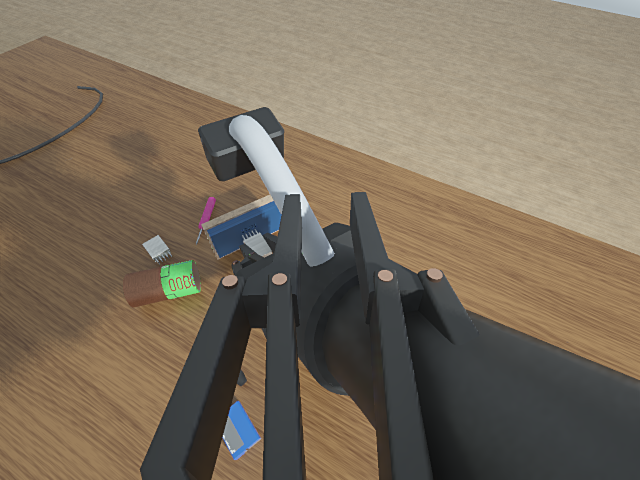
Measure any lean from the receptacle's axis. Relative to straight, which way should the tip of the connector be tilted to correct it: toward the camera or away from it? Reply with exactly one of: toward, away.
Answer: away

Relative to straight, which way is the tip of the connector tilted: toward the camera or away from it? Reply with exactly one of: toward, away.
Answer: toward

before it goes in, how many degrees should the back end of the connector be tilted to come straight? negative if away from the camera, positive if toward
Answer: +7.3°

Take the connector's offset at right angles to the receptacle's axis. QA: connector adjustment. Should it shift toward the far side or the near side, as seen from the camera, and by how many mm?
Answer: Near side, 2.8 mm

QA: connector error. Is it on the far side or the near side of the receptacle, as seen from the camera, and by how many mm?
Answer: Far side, 2.8 mm

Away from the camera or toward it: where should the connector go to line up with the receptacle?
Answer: Toward it

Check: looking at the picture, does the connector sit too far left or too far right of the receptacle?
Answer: Too far left

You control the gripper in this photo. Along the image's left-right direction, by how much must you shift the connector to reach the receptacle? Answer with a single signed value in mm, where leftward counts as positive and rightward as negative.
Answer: -2.8 mm
